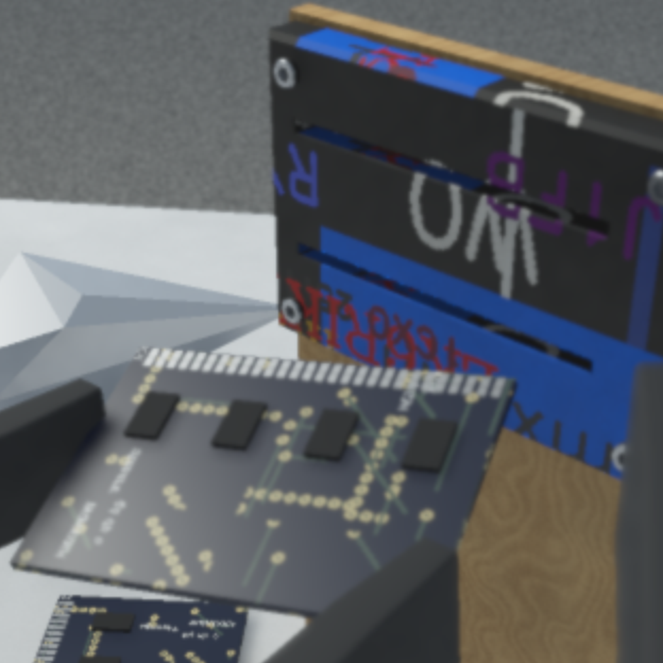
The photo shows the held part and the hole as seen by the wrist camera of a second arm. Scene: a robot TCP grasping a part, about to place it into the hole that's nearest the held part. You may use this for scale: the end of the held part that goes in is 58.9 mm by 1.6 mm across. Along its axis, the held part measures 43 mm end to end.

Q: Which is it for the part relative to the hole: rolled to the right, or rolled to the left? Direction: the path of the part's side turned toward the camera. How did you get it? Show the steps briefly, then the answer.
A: Across its leading end, its midline runs from [147, 350] to [510, 381]
Matched to the hole, that would run from [143, 340] to [512, 391]
So it's rolled about 4° to the left
Final answer: Left
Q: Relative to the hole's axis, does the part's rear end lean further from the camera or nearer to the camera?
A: Nearer
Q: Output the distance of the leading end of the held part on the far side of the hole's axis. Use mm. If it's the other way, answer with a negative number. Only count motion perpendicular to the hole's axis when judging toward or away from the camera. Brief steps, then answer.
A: Leading end at [319, 364], hole at [432, 303]
Gap along the axis ≈ 27.2 mm
Pushed straight in, it lands at [439, 299]
Its miss has a component of 7.4 px nearer to the camera
Scale that way ≈ 4.48 px/mm
Offset = 7.4 / 4.48 = 1.7 mm
Final answer: -1.7
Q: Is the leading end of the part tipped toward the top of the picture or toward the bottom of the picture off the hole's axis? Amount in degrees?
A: 26° up
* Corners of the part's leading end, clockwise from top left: [146, 346], [510, 376], [511, 385], [149, 353]
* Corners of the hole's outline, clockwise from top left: [299, 244], [589, 360], [587, 372], [299, 255]
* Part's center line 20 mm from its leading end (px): [269, 466]
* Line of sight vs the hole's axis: 46°
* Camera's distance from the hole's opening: 21.6 cm
